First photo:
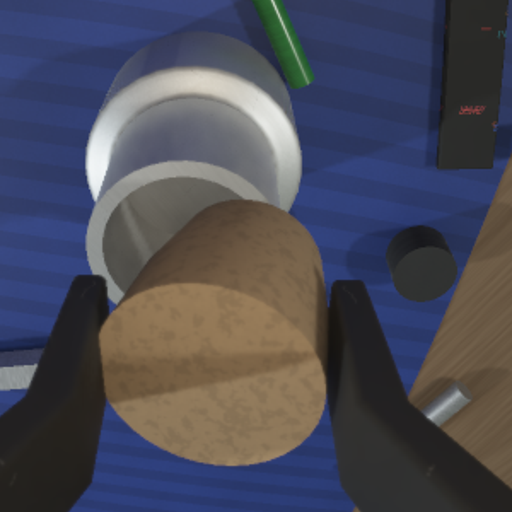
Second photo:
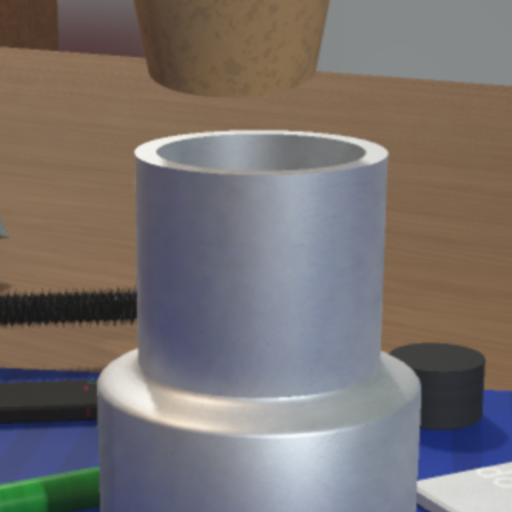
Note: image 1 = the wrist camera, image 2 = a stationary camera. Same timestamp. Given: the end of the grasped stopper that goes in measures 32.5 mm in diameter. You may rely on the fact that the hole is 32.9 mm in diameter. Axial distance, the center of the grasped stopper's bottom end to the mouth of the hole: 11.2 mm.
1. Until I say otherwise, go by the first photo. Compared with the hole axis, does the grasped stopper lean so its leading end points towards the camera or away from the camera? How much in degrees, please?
Away, 1°

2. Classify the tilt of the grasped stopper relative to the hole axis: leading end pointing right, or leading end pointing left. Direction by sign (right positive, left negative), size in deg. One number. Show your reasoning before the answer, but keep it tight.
Leading end at (247, 266)
30 mm back along its center line: (211, 371)
If it were straight, that would be at (252, 377)
The difference has a component of 40.9 px left
At about 6.76 px/mm, that's 40.9 / 6.76 = 6.1 mm
Its tail end leans asin(6.1 / 30) = 12° that way, so its leading end points right
Answer: 12

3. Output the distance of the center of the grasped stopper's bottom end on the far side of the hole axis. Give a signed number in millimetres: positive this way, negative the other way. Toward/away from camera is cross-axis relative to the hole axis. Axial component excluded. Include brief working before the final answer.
The first photo: leading end at (247, 266), hole at (184, 251)
The second photo: leading end at (232, 68), hole at (260, 151)
Let g be the gap along the axis, d the offset away from the first photo's camera, and s the offset to the right in the first photo
s ≈ 12.0 mm
In the first photo it looks 1.5 mm out along the axis: 0.53 g + 0.84 d - 0.07 s = 1.5
In the second photo it looks 13.0 mm out along the axis: 0.98 g + 0.01 d + 0.17 s = 13.0
Solving: g = 11.2 mm, d = -4.3 mm
Answer: -4.3
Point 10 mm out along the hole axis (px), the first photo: (182, 280)
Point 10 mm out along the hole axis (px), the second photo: (261, 86)
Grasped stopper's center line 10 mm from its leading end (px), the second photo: (231, 7)
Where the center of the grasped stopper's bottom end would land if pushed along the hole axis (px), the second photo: (231, 138)
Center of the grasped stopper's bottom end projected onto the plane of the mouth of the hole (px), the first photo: (246, 234)
